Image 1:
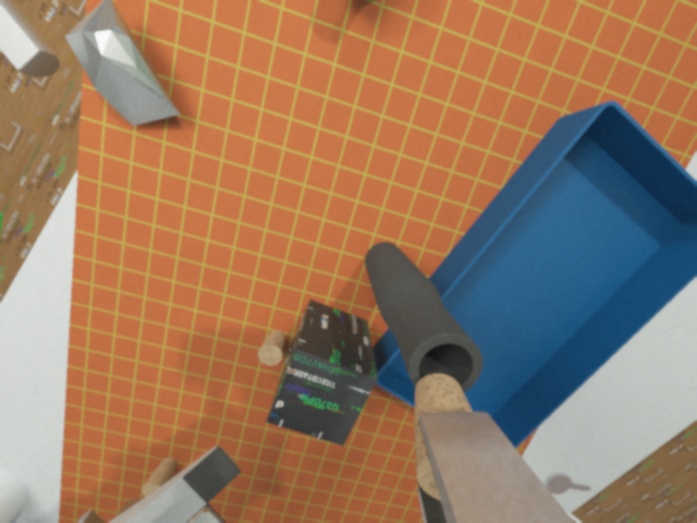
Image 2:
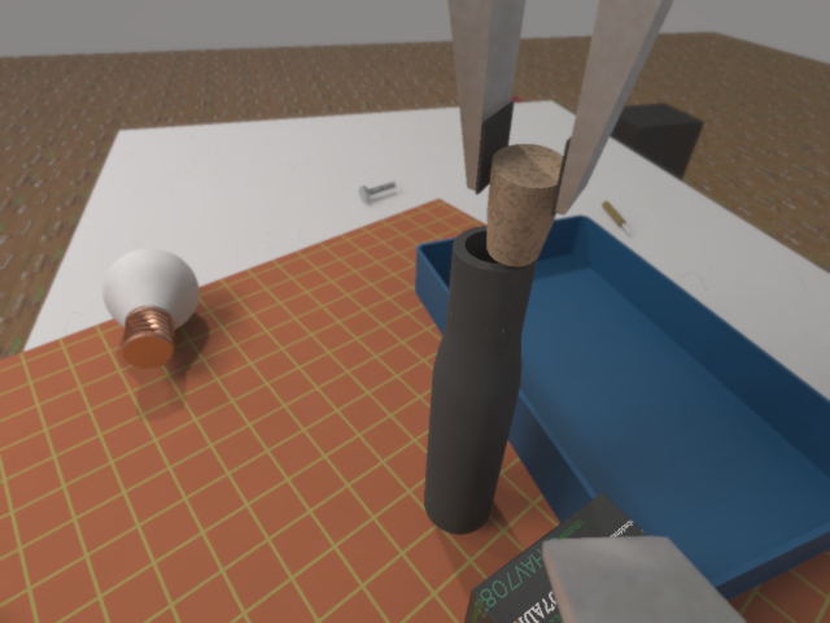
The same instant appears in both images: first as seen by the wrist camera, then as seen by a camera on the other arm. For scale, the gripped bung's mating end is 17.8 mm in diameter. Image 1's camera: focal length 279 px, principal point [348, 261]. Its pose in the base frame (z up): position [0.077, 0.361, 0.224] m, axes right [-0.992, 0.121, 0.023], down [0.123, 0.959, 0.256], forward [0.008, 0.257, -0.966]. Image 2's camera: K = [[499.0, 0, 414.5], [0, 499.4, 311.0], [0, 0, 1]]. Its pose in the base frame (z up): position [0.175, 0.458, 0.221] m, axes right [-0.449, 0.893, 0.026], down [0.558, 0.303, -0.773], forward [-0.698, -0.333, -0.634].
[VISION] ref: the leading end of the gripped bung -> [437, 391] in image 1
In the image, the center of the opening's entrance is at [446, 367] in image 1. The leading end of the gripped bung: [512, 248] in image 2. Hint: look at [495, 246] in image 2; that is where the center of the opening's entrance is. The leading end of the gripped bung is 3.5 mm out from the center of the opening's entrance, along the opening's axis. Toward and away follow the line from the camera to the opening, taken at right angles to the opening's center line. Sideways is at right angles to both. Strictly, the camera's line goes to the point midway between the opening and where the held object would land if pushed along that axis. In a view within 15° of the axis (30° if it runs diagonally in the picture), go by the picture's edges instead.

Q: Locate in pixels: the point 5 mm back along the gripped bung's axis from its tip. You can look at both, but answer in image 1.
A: [440, 403]
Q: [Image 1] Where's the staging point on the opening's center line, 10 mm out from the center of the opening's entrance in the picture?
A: [458, 388]
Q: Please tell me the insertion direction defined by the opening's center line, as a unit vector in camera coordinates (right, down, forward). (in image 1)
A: [-0.02, -0.26, 0.97]
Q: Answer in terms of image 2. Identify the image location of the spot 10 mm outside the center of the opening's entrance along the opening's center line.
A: [500, 216]
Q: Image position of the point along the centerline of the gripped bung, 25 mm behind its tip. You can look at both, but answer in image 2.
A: [529, 172]
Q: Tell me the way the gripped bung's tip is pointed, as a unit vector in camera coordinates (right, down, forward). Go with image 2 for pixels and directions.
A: [-0.01, 0.65, 0.76]
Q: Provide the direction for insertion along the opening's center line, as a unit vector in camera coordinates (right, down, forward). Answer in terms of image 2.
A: [-0.03, 0.77, 0.63]
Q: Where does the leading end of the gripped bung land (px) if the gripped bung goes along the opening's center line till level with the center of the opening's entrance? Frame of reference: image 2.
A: [511, 258]
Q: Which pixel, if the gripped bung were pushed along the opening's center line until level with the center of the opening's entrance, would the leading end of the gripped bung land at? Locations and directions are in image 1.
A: [434, 384]
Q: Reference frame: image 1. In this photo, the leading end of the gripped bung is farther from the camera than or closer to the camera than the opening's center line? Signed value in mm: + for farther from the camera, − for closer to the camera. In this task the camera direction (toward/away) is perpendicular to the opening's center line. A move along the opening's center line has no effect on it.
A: 4.2
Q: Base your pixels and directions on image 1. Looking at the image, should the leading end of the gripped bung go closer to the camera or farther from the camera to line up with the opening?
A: Closer
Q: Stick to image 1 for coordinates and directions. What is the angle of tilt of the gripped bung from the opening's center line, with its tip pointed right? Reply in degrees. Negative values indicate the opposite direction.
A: 10
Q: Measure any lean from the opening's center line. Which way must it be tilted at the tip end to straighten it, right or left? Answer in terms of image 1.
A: left
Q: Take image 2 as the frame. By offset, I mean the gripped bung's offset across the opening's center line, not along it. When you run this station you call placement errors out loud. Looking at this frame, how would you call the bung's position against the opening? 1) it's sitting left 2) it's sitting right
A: 2
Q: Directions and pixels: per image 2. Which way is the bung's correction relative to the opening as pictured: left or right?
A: Left
